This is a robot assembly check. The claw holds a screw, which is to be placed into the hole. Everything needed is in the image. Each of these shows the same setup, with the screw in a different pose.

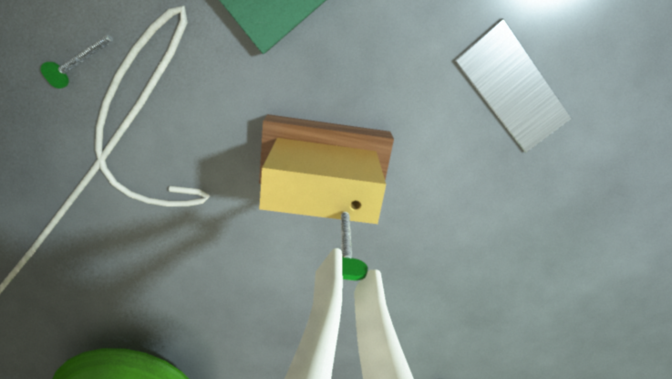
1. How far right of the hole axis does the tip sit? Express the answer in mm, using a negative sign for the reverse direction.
-5.1
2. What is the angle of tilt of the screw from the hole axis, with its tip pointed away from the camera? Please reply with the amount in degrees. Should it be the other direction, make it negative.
0
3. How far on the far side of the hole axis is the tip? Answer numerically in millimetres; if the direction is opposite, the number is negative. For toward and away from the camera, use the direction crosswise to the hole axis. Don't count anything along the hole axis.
3.7
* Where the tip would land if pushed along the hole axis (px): (345, 213)

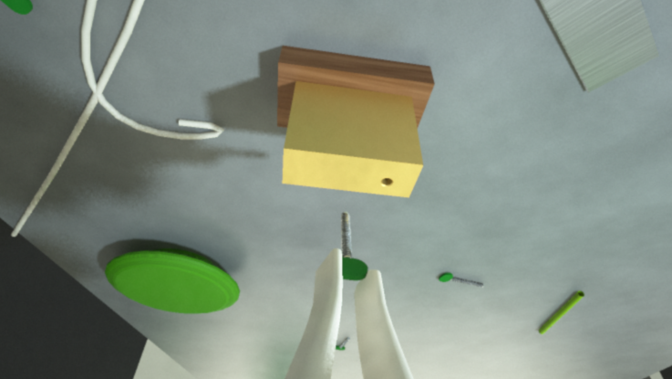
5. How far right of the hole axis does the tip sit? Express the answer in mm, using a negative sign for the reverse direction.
-18.5
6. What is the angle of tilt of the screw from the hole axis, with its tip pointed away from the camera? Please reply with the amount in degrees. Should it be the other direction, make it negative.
25
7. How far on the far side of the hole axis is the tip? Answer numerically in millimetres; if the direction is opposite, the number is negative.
19.6
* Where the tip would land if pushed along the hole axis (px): (345, 211)

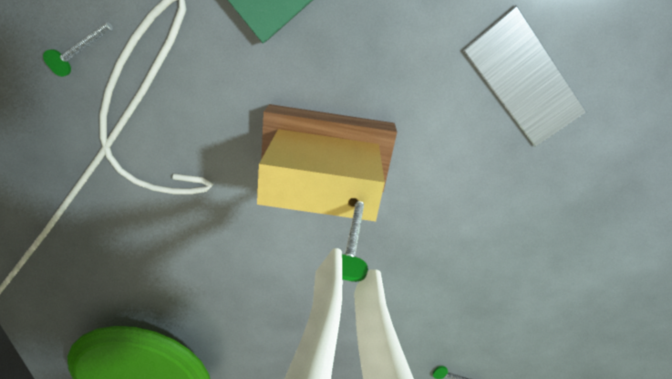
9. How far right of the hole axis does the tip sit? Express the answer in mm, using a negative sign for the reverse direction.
2.9
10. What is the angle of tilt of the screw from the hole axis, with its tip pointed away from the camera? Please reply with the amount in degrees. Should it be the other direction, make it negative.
-4
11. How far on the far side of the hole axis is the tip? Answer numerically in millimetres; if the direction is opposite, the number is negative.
0.1
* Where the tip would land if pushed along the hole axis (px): (359, 202)

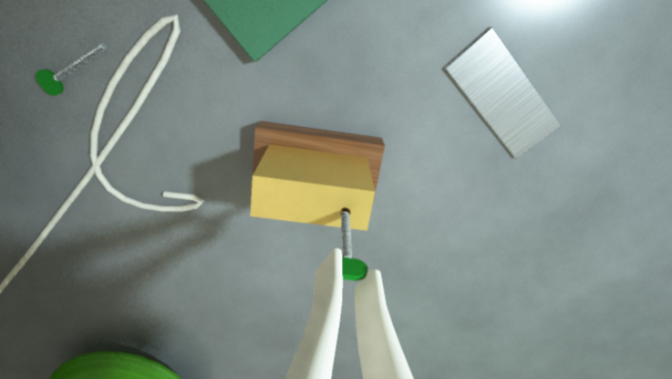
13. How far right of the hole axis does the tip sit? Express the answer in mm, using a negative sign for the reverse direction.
0.0
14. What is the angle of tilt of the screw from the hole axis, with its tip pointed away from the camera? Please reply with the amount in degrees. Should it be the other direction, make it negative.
0
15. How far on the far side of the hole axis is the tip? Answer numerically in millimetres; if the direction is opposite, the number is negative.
0.0
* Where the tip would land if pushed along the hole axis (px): (345, 212)
